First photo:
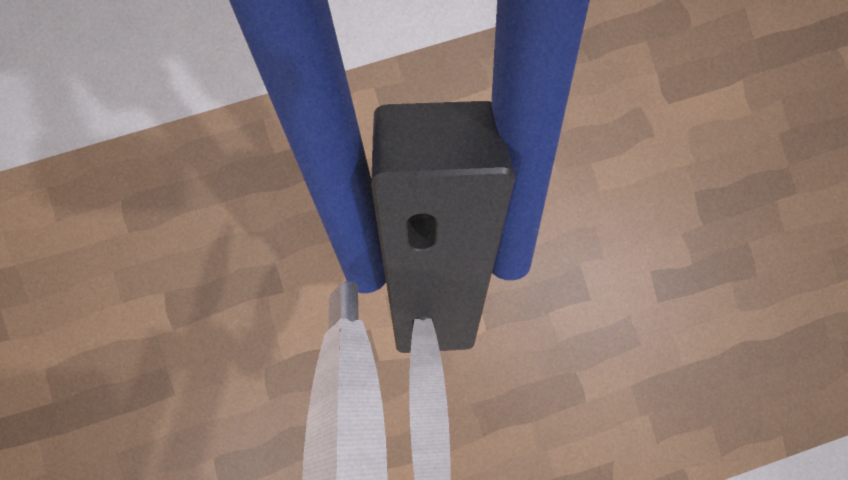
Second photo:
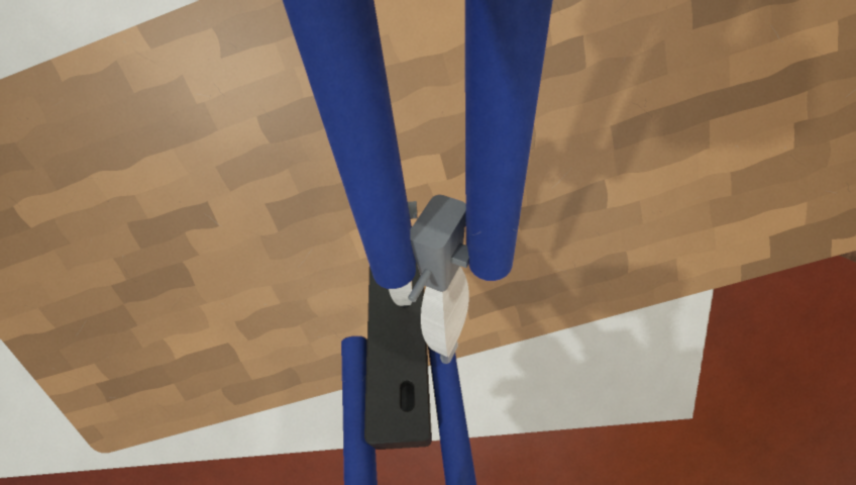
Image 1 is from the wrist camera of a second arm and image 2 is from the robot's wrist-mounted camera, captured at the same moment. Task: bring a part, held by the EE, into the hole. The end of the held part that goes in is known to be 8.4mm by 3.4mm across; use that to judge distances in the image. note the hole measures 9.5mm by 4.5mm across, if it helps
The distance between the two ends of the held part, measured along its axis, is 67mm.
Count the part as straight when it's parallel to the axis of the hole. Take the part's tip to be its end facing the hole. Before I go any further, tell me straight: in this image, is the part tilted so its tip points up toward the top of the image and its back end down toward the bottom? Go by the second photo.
No

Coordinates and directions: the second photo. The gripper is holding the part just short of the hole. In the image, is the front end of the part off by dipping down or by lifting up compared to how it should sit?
down

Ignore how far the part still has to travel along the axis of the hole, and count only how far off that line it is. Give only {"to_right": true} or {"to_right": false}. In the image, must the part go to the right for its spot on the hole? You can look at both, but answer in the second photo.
{"to_right": false}

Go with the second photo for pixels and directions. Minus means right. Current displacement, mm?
-14 mm

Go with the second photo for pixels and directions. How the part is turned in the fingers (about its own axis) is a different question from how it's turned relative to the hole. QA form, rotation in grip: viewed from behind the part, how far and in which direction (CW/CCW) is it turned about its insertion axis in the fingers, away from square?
30° CW

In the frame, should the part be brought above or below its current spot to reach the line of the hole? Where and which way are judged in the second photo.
Below

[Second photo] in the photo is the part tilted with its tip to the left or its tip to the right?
right

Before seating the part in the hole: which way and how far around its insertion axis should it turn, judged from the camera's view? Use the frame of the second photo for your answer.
counterclockwise 30°

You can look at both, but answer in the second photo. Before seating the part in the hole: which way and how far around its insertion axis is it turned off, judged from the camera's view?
clockwise 30°

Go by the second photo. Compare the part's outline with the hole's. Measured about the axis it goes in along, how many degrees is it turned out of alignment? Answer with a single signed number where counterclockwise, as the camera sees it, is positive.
-30 degrees
